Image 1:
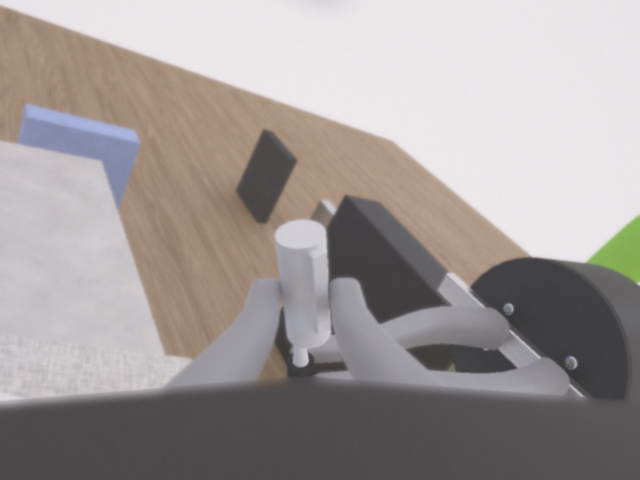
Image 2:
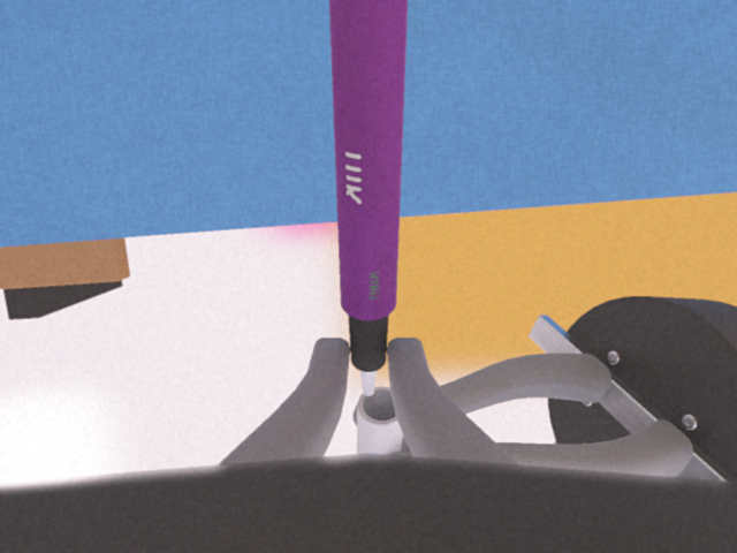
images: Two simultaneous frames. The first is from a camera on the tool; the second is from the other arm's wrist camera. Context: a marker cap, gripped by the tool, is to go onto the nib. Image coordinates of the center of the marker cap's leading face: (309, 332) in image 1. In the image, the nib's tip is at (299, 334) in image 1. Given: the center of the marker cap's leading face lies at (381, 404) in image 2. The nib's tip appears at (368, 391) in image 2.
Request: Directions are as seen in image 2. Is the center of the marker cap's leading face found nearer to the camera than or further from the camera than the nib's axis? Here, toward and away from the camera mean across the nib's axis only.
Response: nearer
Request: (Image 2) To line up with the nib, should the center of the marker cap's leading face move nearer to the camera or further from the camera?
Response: further
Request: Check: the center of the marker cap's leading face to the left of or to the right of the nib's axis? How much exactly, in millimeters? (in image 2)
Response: right, 3.3 mm
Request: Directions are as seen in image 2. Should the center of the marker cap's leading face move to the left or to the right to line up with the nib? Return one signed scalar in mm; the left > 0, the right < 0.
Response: 3.3
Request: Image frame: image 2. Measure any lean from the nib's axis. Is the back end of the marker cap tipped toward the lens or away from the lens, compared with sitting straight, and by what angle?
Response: Away from the lens, 2°
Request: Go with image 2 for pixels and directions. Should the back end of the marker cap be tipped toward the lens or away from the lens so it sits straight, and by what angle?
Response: Toward the lens, 2°
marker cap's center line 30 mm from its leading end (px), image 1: (301, 244)
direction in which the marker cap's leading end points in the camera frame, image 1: [0.05, 0.81, 0.58]
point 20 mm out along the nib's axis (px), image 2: (368, 443)
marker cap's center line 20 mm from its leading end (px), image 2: (379, 452)
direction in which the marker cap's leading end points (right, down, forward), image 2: [0.02, -0.78, -0.63]
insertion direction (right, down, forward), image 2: [0.00, -0.80, -0.60]
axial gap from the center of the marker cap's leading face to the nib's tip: 3.1 mm
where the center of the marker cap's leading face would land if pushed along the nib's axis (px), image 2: (381, 396)
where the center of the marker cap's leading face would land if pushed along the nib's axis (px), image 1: (309, 340)
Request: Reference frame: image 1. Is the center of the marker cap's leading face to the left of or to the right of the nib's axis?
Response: right
